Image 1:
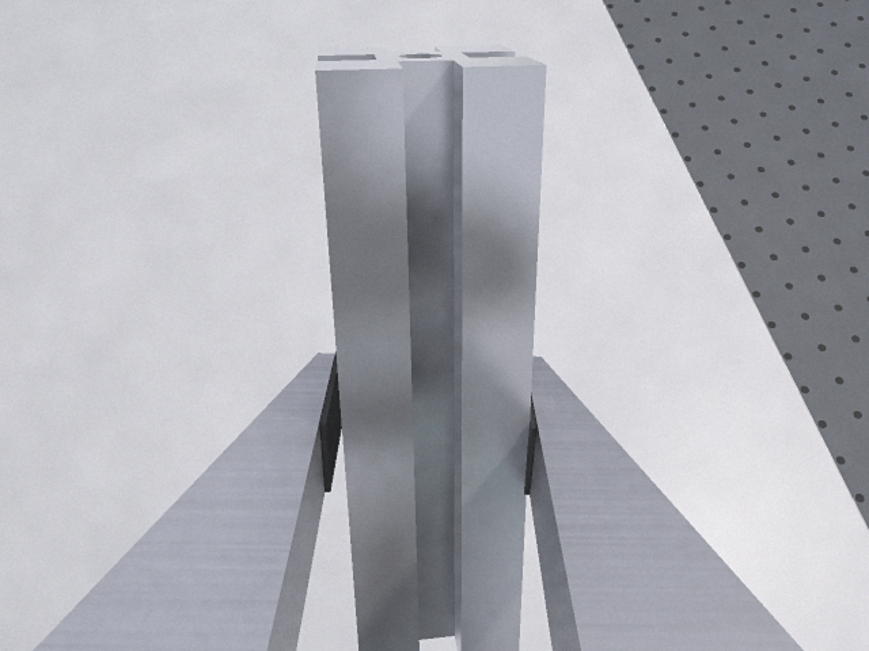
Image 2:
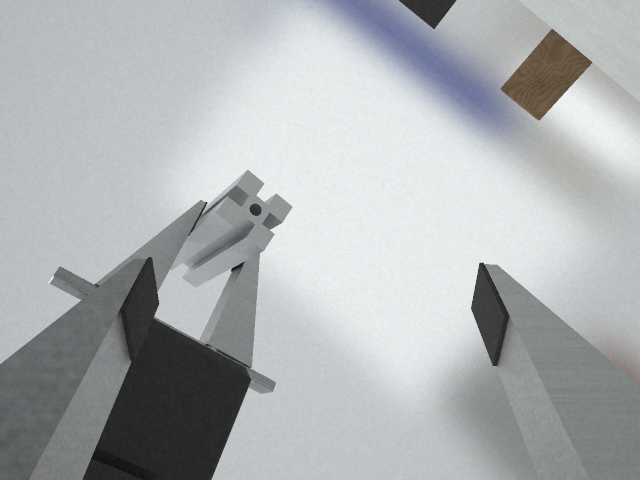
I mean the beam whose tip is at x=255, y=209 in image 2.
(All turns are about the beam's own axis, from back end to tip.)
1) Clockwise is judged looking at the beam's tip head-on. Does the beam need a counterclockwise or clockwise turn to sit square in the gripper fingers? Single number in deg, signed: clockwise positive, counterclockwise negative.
-7

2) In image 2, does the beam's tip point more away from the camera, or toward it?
toward
